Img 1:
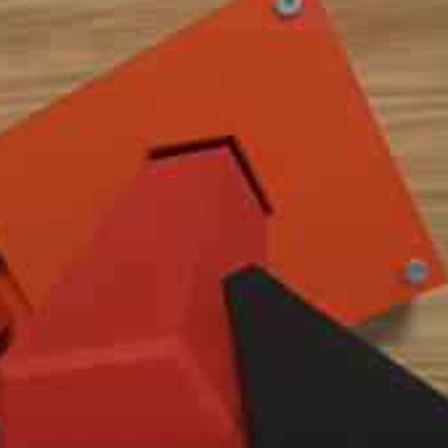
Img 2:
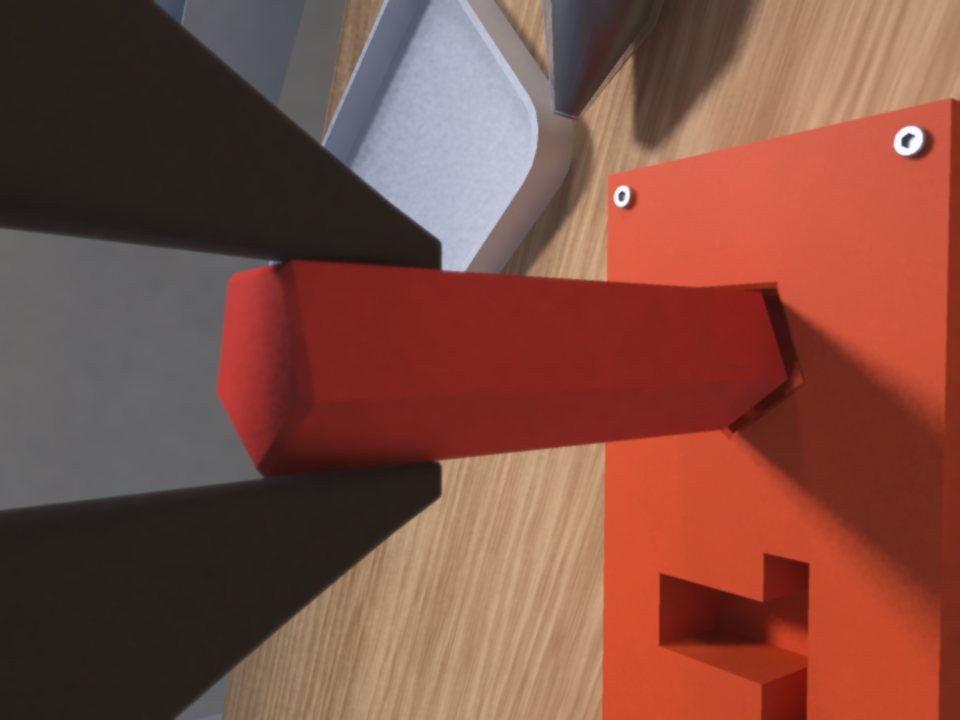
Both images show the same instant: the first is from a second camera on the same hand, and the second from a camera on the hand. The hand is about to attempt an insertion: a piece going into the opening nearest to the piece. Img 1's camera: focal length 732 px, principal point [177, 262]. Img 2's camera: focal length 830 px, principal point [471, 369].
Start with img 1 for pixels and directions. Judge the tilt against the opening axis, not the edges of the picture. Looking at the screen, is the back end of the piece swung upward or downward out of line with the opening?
downward
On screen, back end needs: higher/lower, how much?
Higher, 2°
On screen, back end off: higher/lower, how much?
Lower, 2°
